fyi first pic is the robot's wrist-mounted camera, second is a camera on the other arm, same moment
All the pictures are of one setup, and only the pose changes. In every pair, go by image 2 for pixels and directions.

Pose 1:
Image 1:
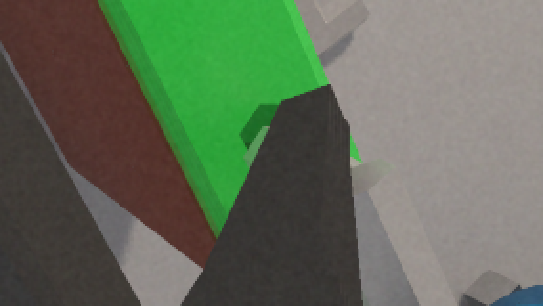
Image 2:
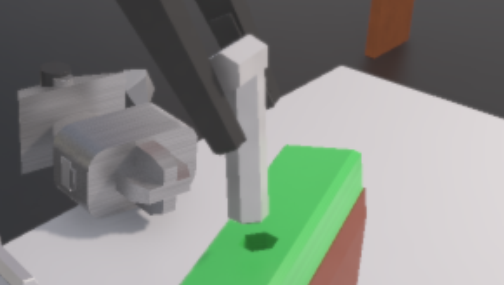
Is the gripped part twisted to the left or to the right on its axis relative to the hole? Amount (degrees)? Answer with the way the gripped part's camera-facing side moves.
0°
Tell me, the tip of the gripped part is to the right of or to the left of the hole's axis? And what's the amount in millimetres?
left, 1.9 mm
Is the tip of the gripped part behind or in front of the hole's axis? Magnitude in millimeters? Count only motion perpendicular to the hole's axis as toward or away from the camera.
behind, 0.2 mm

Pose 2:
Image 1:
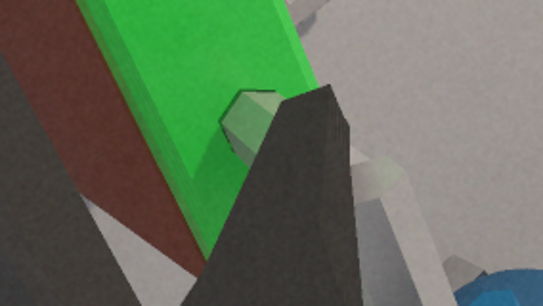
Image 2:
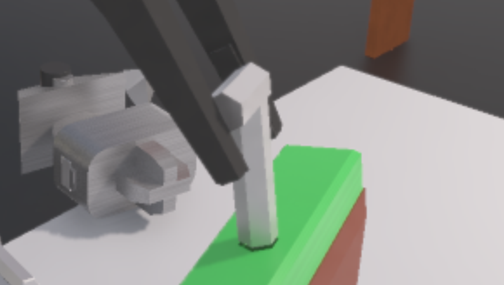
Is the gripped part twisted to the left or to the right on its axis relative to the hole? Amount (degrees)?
0°
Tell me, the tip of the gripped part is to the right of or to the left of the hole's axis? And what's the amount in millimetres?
0.0 mm
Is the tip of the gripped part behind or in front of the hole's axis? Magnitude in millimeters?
0.0 mm
